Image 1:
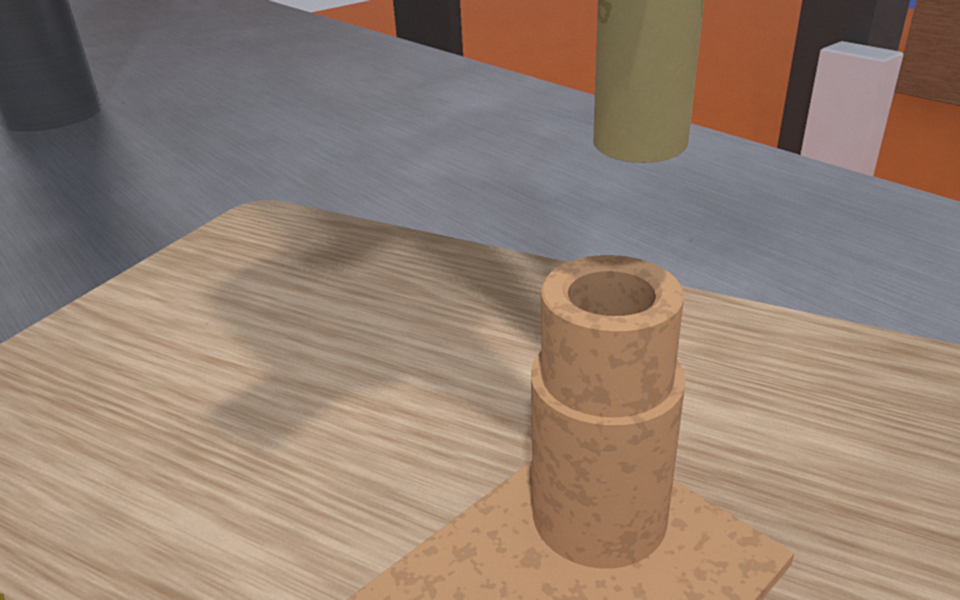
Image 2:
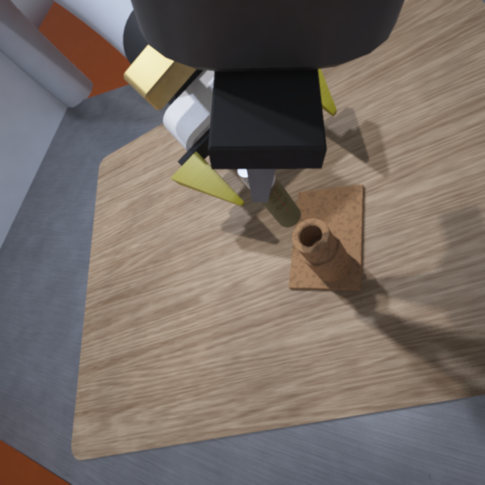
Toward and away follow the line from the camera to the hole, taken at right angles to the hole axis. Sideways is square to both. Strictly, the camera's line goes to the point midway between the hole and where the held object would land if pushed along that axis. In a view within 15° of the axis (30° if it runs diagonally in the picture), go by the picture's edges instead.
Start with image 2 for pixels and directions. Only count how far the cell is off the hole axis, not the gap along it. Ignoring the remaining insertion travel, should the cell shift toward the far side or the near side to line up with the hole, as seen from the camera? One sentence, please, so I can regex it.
It should shift toward the near side.
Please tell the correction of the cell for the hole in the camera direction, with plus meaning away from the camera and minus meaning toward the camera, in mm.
-2.0 mm
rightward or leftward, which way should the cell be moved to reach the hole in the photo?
rightward
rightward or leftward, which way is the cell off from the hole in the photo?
leftward
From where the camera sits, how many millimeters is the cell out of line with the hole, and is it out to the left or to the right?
3.0 mm, to the left
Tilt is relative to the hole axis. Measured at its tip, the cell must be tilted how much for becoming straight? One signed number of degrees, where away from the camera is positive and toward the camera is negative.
+3°
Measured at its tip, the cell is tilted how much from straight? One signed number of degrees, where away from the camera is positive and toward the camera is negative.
-3°
